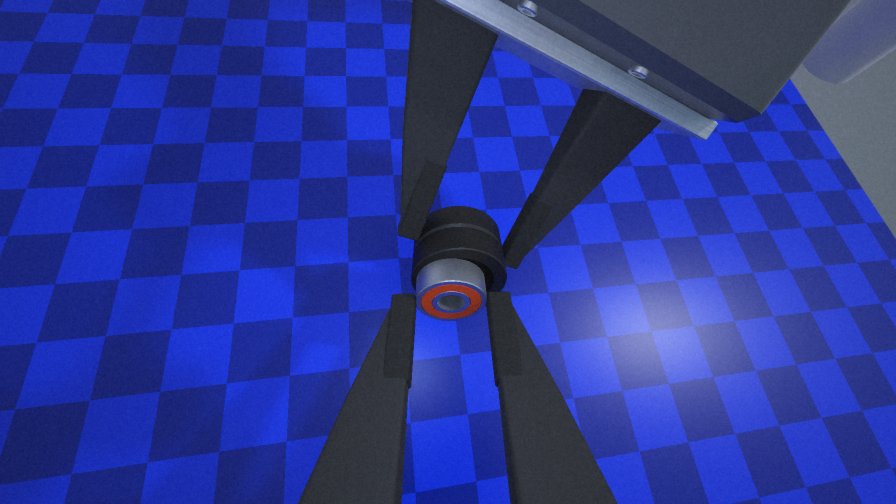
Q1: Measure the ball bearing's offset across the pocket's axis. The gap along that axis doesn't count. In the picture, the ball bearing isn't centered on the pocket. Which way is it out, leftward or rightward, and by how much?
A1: Leftward, 3.1 mm

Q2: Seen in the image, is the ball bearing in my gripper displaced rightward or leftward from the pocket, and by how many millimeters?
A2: Leftward, 3.1 mm
